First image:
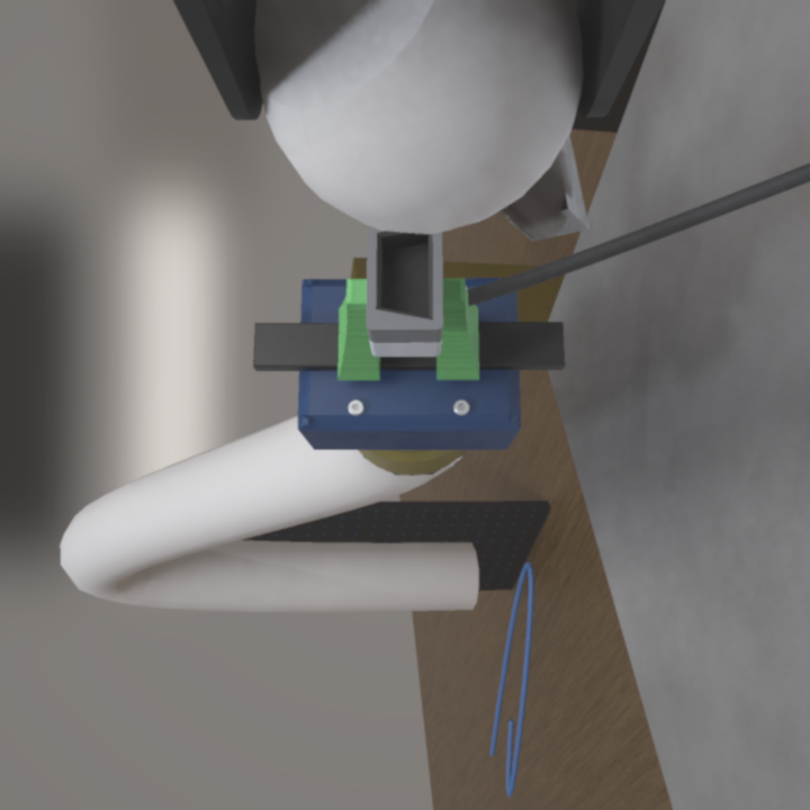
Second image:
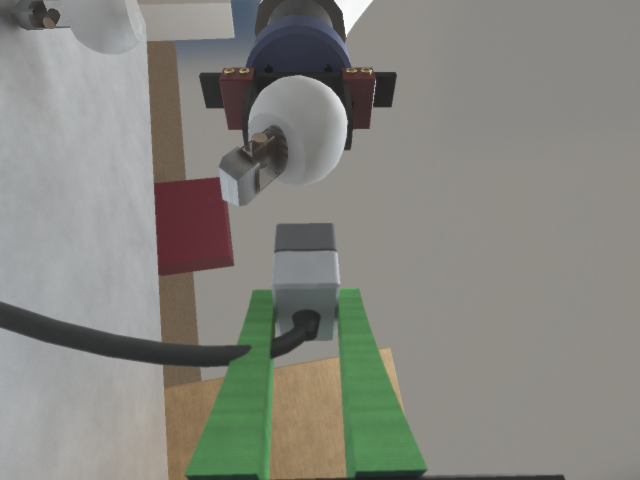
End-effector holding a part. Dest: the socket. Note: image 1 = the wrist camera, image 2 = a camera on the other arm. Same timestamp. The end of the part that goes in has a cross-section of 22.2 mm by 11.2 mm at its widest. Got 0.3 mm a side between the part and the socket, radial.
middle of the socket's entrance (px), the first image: (404, 270)
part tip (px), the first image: (559, 198)
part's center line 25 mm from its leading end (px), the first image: (498, 137)
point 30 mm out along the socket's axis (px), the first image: (401, 214)
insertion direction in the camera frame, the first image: [0.02, 0.22, 0.98]
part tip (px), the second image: (229, 189)
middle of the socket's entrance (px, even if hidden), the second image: (306, 255)
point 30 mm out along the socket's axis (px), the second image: (305, 198)
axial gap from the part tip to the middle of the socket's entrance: 36.4 mm
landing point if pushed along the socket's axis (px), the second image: (213, 256)
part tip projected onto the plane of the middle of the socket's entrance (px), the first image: (533, 269)

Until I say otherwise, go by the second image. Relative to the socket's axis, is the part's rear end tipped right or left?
right

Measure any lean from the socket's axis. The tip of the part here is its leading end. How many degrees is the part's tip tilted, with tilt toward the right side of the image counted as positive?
-33°

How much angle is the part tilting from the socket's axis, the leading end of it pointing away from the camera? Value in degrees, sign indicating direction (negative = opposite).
9

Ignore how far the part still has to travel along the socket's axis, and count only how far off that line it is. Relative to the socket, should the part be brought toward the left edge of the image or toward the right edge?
It should be brought toward the right edge.

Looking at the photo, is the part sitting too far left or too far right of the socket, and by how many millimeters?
Too far left, 30.6 mm

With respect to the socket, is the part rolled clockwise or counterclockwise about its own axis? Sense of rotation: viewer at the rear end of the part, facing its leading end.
counterclockwise

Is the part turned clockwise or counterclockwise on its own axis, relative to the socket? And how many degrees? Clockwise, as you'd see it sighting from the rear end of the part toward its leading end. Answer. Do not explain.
8° counterclockwise

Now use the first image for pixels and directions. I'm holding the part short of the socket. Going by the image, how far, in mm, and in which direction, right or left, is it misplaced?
30.7 mm, right

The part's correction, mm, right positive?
-30.7 mm
